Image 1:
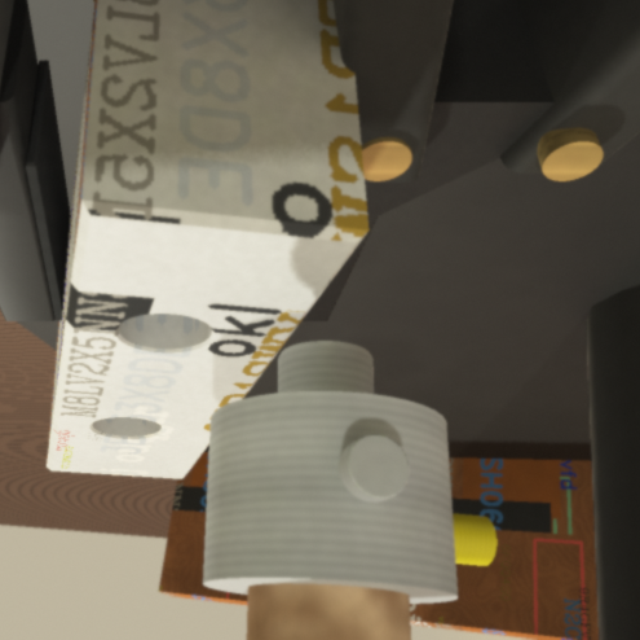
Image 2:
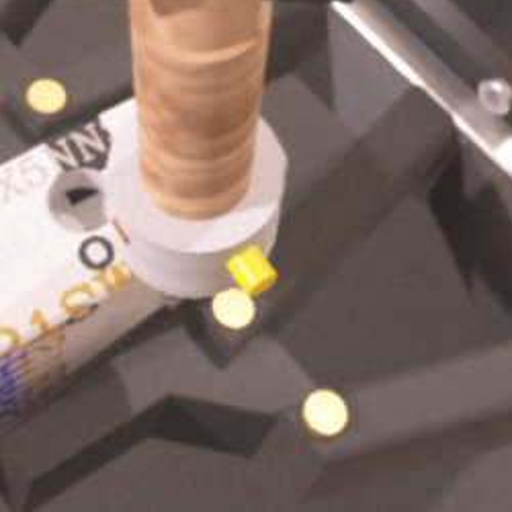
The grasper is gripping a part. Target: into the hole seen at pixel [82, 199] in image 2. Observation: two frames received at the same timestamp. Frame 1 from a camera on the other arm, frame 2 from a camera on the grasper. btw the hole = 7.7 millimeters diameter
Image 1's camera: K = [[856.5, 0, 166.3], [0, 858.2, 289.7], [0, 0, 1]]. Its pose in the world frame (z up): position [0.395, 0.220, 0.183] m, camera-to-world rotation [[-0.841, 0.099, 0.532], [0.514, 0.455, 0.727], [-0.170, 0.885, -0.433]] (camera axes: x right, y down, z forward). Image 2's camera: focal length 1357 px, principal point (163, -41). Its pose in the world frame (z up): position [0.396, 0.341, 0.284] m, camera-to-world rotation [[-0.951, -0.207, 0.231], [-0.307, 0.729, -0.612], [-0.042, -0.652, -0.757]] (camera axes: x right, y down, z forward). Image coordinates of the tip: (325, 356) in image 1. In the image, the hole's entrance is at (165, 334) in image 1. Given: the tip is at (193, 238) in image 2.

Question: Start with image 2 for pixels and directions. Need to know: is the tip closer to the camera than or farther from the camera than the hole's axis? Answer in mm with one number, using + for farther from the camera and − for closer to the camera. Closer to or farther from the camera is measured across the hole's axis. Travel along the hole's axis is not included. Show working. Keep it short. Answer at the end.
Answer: Image 2: tip at (193, 238), hole at (82, 199)
Image 1: tip at (325, 356), hole at (165, 334)
Let g be the gap along the axis, d the offset away from image 2's camera, and s the offset to the right in image 2
s ≈ 12.1 mm
In image 2 it looks -4.1 mm out along the axis: 0.41 g + 0.91 d - 0.09 s = -4.1
In image 1 it looks 1.3 mm out along the axis: 0.92 g - 0.27 d - 0.28 s = 1.3
Solving: g = 3.6 mm, d = -5.0 mm
=> -5.0
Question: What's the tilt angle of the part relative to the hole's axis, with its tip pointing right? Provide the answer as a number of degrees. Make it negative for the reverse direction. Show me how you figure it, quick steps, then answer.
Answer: Tip at (193, 238)
30 mm back along its center line: (197, 100)
If it were straight, that would be at (218, 101)
The difference has a component of 20.5 px left
At about 11.66 px/mm, that's 20.5 / 11.66 = 1.8 mm
Its back end leans asin(1.8 / 30) = 3° that way, so its tip points right
=> 3
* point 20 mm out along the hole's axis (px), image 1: (157, 591)
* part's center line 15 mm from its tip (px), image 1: (327, 566)
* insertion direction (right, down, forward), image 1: [0.02, -0.90, 0.44]
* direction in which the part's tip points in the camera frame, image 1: [0.06, -0.91, 0.40]
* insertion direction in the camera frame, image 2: [-0.05, 0.56, 0.82]
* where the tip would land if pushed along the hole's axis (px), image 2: (191, 252)
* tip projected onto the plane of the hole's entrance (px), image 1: (322, 311)
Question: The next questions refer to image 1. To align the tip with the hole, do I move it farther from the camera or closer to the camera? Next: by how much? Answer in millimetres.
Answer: farther, 4.0 mm
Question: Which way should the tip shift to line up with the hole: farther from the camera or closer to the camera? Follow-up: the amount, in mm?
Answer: farther, 4.0 mm
